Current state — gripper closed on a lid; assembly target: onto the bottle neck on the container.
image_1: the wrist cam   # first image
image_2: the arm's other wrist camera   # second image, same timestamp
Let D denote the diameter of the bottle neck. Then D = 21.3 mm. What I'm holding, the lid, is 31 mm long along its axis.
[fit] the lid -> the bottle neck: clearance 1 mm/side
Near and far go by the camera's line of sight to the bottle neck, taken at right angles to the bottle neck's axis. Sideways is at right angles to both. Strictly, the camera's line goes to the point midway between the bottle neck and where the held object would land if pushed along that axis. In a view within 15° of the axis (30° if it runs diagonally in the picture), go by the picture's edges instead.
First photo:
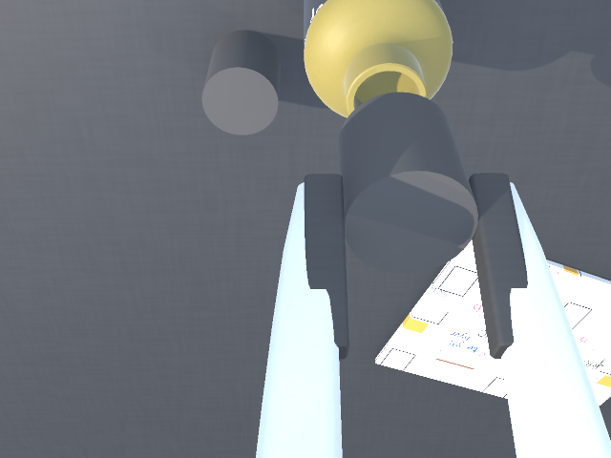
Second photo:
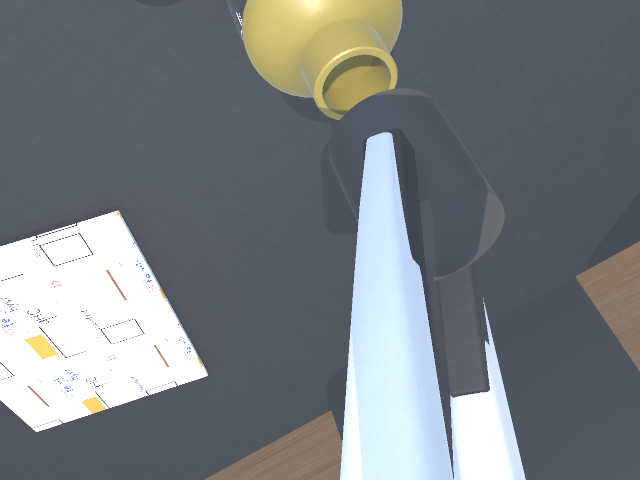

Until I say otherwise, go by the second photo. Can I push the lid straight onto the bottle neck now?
Yes. It's lined up and straight, so guide it straight on.
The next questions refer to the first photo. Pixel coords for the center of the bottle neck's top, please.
(386, 101)
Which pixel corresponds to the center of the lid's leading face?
(394, 142)
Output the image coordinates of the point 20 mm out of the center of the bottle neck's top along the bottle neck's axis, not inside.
(395, 142)
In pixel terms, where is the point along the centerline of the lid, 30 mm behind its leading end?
(410, 221)
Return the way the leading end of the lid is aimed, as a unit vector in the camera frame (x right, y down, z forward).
[0.00, -0.64, 0.77]
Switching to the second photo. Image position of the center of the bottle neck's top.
(356, 86)
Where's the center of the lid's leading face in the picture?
(385, 137)
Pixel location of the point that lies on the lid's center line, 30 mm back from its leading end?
(437, 234)
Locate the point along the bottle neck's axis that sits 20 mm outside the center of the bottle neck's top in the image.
(385, 138)
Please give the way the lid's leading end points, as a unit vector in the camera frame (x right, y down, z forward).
[-0.28, -0.73, 0.63]
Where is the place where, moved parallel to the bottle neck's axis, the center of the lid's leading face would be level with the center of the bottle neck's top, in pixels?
(357, 85)
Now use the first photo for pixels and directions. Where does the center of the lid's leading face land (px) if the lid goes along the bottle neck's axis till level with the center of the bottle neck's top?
(386, 101)
